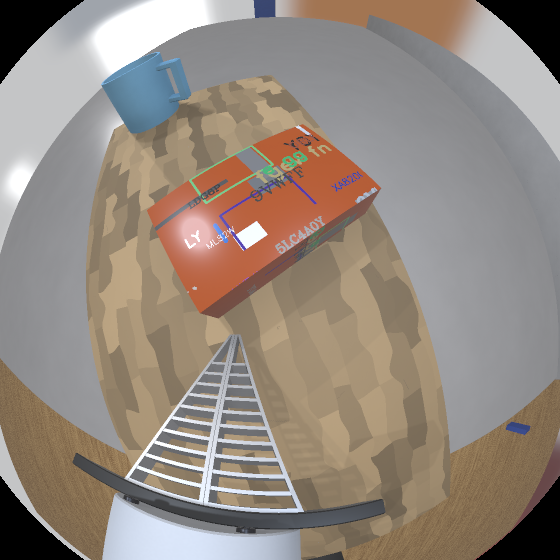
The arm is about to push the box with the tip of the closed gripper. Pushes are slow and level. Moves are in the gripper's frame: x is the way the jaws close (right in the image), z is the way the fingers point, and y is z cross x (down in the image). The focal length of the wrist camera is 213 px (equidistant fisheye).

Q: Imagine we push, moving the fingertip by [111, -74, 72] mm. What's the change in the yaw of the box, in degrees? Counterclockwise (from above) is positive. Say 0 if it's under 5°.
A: 0

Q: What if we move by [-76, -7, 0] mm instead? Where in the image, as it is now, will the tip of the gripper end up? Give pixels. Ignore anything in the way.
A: [128, 323]

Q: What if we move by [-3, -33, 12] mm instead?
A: [226, 279]

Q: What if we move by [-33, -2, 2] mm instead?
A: [185, 331]

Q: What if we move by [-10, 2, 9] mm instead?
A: [224, 330]

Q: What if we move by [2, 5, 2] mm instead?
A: [240, 341]
